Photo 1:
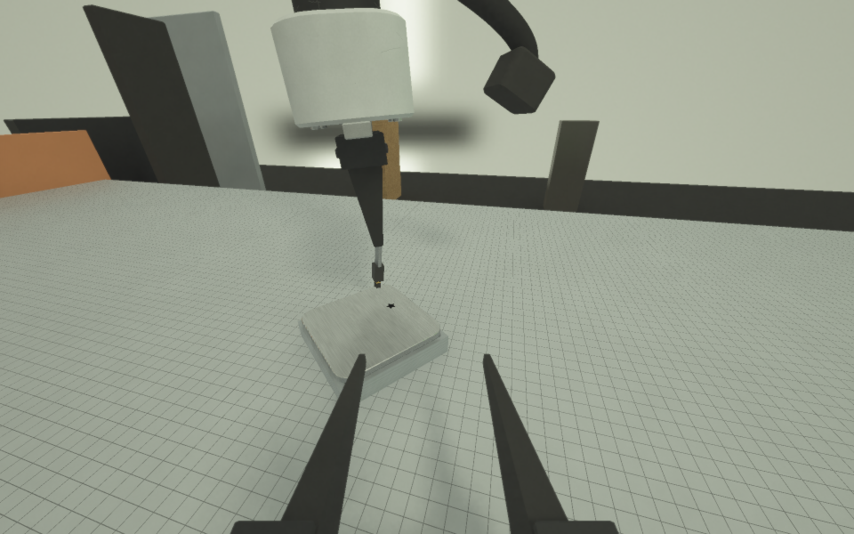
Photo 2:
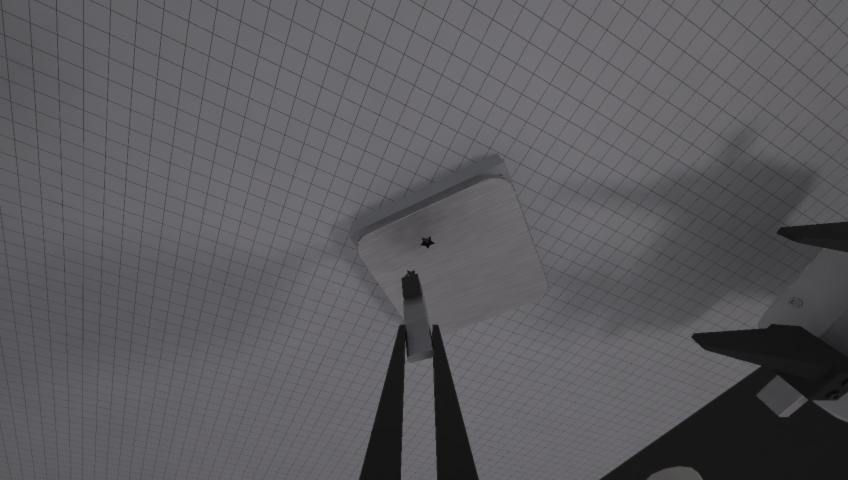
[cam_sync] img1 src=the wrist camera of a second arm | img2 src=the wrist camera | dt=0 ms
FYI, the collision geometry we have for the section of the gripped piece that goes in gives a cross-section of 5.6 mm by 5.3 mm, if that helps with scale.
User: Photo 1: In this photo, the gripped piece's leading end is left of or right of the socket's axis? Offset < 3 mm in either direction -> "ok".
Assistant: Left
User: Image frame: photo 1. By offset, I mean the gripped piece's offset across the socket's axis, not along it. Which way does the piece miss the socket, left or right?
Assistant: left
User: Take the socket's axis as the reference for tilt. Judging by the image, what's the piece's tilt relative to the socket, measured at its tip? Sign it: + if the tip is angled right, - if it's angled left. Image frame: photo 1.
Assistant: -5°
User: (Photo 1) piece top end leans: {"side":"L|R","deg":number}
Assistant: {"side":"R","deg":5}
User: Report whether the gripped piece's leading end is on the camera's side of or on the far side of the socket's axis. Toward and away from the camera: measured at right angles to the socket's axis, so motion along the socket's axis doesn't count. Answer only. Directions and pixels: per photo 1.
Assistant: Far side
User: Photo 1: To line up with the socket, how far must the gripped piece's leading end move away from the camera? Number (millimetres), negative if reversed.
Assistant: -8
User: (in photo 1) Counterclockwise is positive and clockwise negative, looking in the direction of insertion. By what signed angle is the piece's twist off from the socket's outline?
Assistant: -12°
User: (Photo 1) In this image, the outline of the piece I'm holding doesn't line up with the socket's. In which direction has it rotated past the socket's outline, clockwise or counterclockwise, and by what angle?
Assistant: Clockwise, 12°.
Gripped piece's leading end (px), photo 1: [377, 286]
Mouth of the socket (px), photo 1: [391, 305]
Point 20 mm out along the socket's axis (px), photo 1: [389, 284]
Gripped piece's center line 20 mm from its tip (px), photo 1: [378, 264]
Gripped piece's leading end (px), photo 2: [410, 274]
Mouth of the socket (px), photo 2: [427, 242]
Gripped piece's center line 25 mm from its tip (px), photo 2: [414, 307]
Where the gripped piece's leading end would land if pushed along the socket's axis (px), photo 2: [410, 258]
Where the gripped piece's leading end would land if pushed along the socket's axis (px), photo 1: [379, 301]
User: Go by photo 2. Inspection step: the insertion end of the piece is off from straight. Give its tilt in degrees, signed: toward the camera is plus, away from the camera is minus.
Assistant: -5°
